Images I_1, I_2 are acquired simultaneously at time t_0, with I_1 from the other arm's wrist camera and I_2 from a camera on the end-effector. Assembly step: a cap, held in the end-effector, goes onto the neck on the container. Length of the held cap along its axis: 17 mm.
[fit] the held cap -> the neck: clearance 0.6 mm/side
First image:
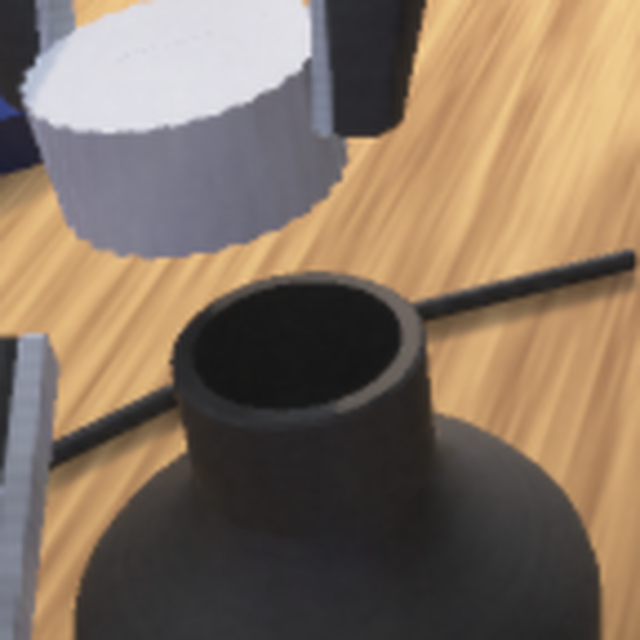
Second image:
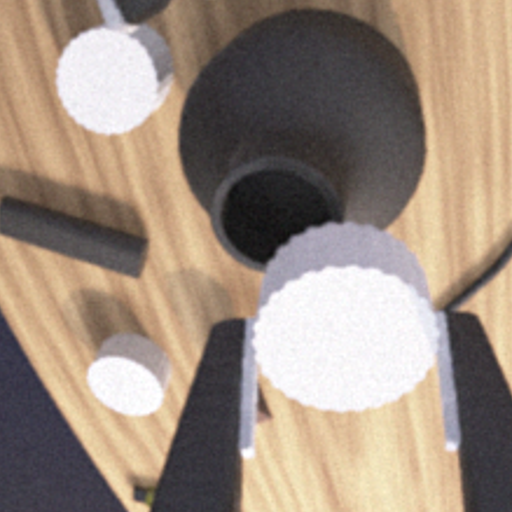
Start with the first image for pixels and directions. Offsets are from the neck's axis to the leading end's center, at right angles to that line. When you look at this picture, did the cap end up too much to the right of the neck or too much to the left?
left
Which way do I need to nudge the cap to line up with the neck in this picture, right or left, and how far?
Right, 7.6 mm
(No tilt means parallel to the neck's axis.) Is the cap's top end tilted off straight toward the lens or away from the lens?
Away from the lens, 1.7 degrees.
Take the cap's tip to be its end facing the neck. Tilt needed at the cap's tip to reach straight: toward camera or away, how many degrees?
Away, 1.7°
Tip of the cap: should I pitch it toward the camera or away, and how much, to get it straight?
Away, 1.7°
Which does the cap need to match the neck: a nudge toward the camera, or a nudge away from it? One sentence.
It needs a nudge toward the camera.
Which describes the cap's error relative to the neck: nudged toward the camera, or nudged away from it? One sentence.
It's nudged away from the camera.
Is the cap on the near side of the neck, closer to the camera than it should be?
No
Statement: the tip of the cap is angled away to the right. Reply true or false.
true
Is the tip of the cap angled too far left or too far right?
Too far right
